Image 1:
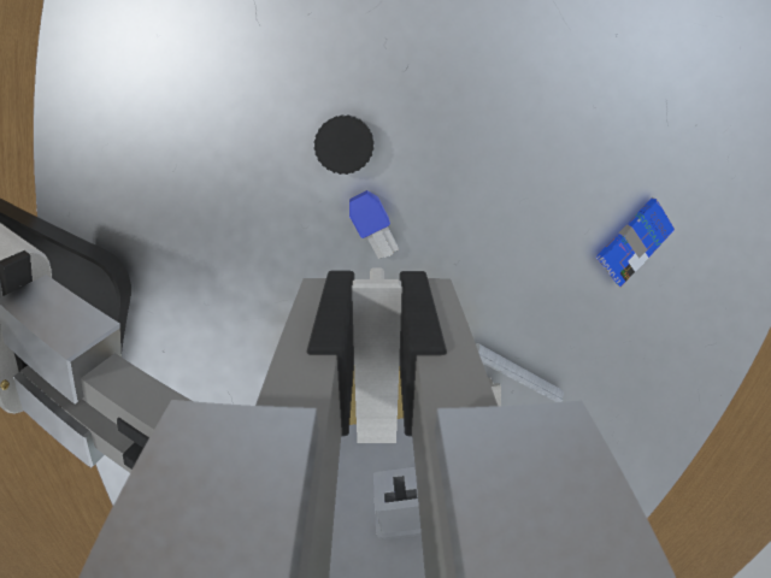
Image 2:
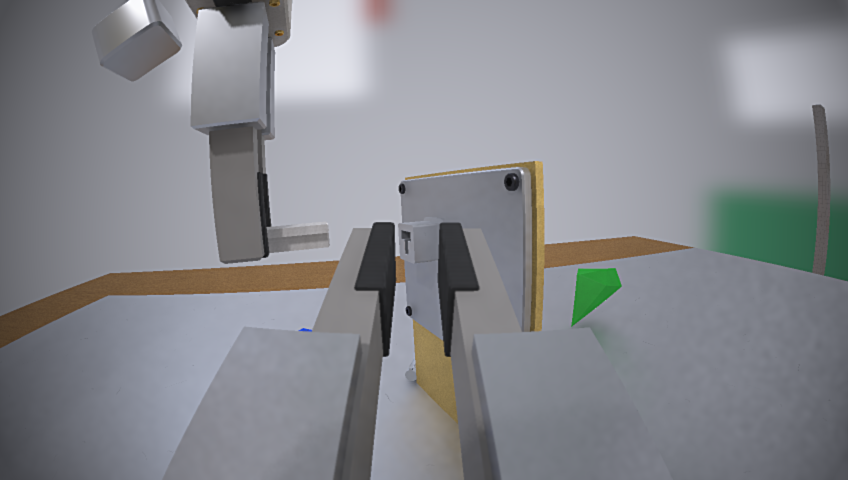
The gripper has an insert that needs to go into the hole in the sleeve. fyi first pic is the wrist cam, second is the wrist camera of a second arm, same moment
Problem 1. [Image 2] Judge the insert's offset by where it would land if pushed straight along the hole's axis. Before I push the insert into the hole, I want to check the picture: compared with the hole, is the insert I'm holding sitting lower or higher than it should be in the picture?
higher

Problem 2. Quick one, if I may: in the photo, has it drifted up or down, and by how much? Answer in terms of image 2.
Up, 8.1 mm

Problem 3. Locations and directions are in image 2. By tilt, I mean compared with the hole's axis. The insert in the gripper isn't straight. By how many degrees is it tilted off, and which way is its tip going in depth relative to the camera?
8°, tip toward the camera

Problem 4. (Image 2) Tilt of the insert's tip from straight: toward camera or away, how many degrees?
Toward, 8°

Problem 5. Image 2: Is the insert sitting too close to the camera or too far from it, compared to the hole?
Too close
